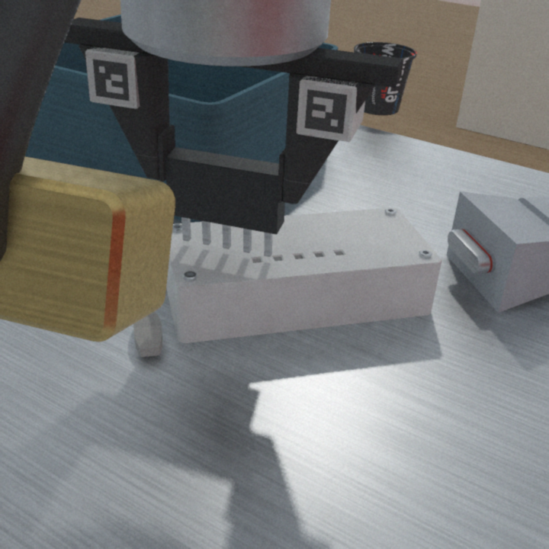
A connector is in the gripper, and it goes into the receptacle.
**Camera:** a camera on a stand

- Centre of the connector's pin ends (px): [227, 247]
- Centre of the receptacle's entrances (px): [298, 256]
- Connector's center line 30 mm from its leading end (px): [225, 174]
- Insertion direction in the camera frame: [-0.05, 0.84, 0.54]
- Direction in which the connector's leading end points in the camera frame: [-0.02, 0.81, 0.58]
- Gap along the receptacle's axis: 2.3 mm
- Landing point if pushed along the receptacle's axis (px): [226, 252]
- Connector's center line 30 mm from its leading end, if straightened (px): [227, 172]
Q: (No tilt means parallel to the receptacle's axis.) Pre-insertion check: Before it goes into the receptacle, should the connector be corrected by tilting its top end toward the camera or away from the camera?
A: Its top end should be tilted 3° away from the camera.
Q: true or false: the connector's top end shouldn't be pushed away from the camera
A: false
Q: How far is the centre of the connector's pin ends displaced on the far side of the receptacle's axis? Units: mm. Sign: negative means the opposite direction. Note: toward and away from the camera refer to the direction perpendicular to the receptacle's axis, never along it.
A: 0.4
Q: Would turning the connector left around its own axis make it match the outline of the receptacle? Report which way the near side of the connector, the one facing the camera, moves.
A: No
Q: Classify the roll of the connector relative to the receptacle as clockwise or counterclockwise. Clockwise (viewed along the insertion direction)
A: Clockwise
